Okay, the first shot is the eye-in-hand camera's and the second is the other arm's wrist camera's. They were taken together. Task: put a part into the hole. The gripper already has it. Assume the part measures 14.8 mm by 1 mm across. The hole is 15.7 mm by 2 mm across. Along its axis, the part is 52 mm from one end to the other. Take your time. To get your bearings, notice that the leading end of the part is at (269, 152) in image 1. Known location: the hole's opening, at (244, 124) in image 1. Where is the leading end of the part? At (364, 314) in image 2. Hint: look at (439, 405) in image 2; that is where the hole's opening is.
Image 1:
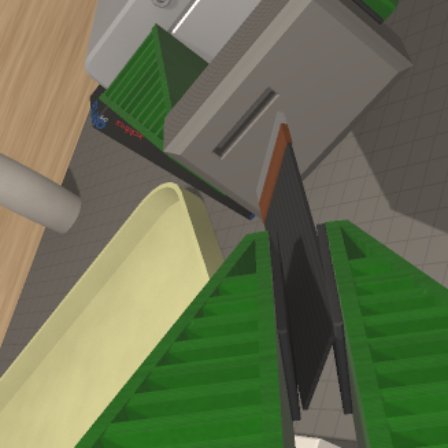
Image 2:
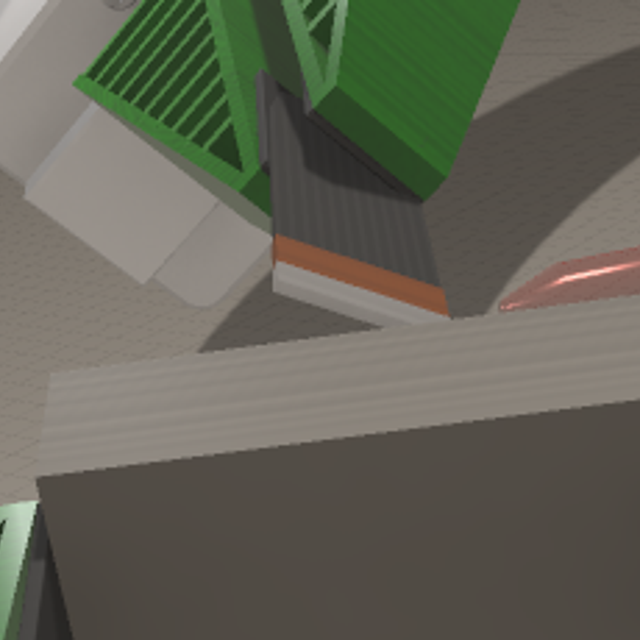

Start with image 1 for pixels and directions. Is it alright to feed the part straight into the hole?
Not yet. Tilt the part's back end 2.2 degrees left and 2.5 degrees toward the camera, pivoting on its tip. Turn it 27.1 degrees clockwise, as seen from its back end. Move the part 3.5 mm left and 2.5 mm away from the camera. Then slide it straight in.

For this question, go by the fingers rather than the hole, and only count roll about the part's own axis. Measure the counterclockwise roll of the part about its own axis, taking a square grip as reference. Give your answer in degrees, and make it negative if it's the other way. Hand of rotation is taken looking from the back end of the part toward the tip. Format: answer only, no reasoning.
-21.4
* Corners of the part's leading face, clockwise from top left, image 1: (277, 111), (283, 112), (262, 191), (256, 190)
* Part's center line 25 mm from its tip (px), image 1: (290, 240)
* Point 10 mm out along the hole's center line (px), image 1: (247, 150)
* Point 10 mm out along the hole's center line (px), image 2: (426, 340)
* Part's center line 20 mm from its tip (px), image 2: (351, 224)
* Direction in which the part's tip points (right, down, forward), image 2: [-0.02, 0.55, -0.83]
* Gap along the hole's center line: 16.7 mm
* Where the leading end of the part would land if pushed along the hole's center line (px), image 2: (379, 419)
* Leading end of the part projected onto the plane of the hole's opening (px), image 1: (262, 108)

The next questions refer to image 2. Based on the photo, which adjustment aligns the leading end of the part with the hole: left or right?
Right
